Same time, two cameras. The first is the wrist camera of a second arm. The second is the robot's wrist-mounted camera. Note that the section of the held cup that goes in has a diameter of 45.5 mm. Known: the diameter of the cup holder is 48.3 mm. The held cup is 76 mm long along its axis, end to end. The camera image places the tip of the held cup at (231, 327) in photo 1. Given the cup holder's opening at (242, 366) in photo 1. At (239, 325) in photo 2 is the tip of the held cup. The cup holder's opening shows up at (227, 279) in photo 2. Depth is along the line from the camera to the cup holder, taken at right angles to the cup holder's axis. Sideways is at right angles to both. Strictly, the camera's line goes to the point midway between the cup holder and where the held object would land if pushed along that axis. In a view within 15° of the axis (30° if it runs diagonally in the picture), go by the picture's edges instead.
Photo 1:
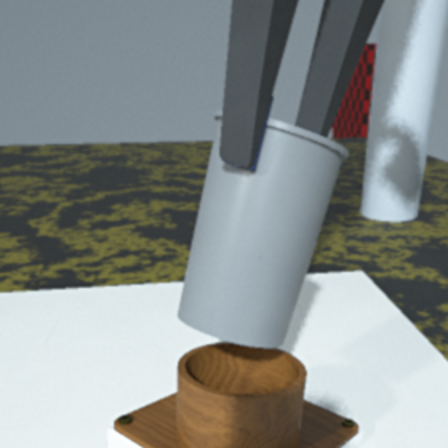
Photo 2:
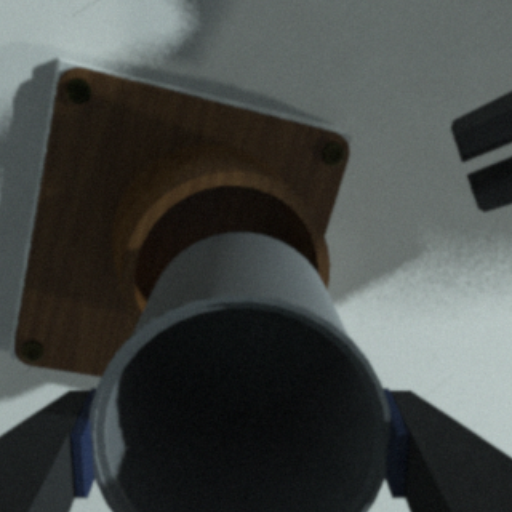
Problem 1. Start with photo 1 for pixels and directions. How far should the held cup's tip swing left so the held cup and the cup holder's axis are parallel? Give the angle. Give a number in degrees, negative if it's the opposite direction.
-11
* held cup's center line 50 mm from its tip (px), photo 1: (263, 205)

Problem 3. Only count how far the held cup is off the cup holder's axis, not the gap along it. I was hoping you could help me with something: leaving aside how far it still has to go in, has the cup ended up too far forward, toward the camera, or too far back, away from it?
back
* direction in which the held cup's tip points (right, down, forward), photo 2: [0.00, -0.37, 0.93]
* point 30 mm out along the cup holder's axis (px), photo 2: (251, 322)
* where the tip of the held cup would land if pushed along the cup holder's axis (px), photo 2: (227, 302)

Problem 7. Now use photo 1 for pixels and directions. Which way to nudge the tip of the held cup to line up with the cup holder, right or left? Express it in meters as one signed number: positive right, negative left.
+0.0056
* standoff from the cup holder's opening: 0.0163 m
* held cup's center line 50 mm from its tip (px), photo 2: (239, 392)
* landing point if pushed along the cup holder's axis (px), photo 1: (229, 363)

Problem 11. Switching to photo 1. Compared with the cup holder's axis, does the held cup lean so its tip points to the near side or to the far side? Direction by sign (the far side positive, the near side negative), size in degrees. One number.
-7

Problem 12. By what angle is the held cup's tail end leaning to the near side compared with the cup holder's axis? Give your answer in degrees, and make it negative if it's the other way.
-7
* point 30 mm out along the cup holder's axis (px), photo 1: (247, 298)

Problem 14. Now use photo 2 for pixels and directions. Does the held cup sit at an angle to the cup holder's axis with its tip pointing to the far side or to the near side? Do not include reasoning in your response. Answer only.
far side
